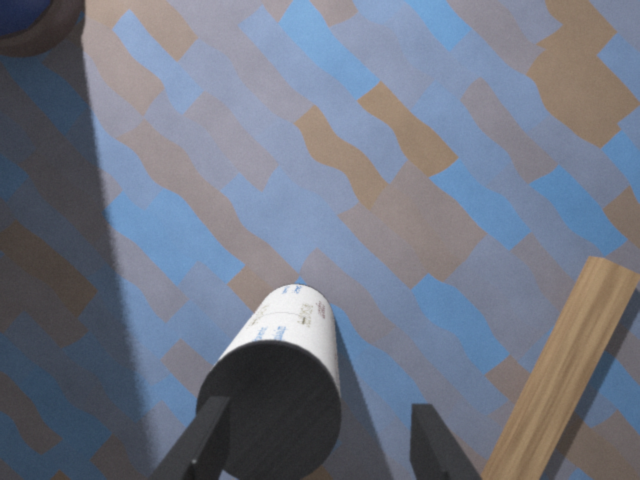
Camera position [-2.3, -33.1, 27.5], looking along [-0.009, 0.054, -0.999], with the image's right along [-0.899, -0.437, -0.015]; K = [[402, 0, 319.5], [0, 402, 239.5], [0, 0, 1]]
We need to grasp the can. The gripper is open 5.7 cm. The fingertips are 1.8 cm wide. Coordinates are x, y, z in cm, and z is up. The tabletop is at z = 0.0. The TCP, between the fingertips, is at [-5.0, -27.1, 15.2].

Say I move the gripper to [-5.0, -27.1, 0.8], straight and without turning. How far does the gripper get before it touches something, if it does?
About 1.8 cm

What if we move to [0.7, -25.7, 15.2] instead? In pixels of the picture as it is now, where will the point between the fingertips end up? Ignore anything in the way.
[138, 388]

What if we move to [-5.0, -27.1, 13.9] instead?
[320, 410]

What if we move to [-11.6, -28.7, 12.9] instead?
[499, 435]
